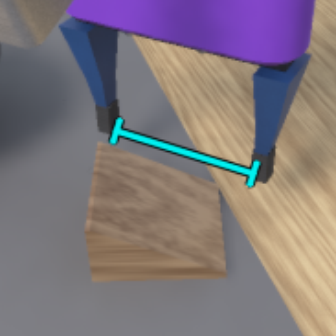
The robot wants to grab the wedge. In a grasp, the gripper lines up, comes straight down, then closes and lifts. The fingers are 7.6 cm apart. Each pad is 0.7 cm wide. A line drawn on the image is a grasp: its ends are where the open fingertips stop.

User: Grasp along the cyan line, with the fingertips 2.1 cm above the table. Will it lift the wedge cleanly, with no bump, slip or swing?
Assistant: No.
